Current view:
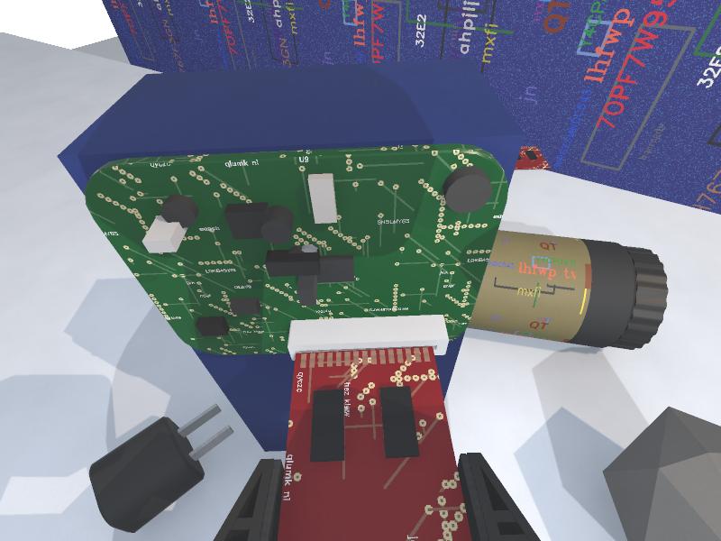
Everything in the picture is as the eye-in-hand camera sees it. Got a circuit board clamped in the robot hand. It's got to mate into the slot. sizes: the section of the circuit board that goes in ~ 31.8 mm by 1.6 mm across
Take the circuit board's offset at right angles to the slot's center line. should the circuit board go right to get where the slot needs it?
yes
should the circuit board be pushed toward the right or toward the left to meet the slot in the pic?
toward the right
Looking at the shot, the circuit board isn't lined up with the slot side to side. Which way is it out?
Left
